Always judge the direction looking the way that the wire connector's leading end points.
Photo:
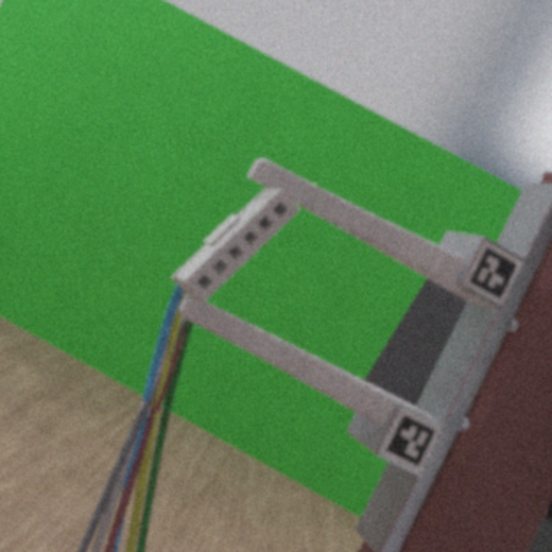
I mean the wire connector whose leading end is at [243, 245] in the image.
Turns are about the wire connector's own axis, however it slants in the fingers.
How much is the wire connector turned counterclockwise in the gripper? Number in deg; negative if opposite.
20
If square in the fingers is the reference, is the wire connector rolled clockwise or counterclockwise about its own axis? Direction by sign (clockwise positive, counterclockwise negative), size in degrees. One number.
-20
